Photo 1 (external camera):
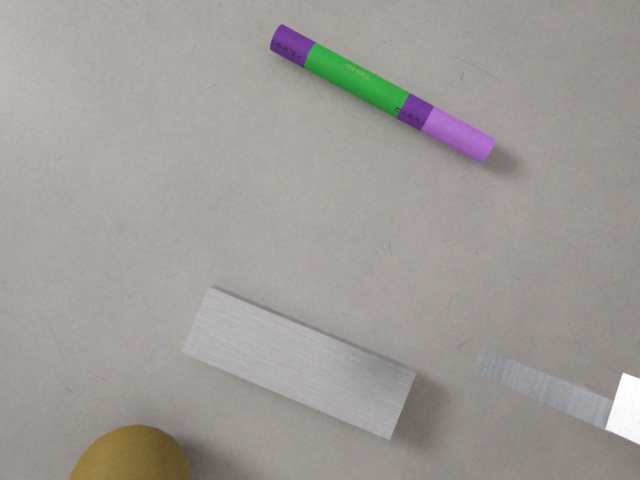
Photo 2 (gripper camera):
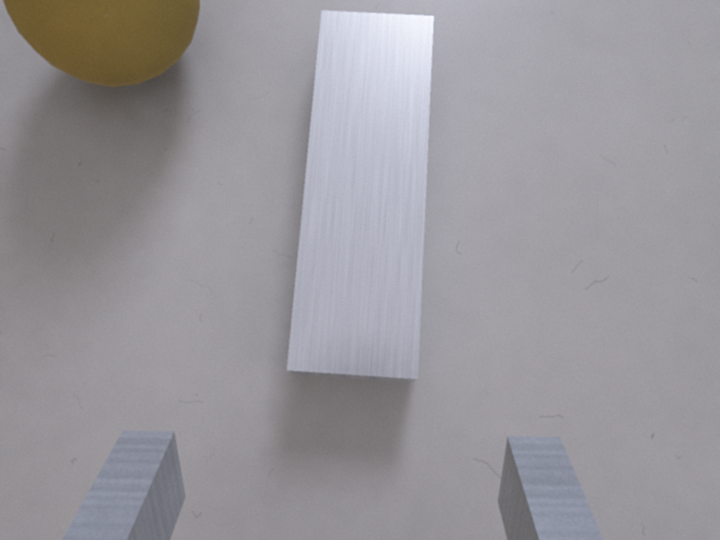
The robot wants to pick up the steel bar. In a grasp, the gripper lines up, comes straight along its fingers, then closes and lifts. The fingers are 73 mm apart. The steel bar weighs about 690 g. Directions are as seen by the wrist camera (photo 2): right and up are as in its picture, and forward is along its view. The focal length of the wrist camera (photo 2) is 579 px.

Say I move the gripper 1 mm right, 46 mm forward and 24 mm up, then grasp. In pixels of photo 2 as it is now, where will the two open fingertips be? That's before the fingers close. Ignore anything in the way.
(230, 335) and (467, 338)

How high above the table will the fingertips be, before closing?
13 mm

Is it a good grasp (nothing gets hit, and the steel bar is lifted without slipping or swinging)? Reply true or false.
false

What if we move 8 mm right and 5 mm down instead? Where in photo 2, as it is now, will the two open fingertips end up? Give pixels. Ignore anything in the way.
(215, 480) and (534, 485)

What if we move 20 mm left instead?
(95, 459) and (413, 463)

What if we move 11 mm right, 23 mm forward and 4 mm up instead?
(248, 416) and (520, 420)

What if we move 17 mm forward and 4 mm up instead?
(204, 422) and (486, 426)

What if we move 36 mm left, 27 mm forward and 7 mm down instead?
(80, 453) and (344, 457)
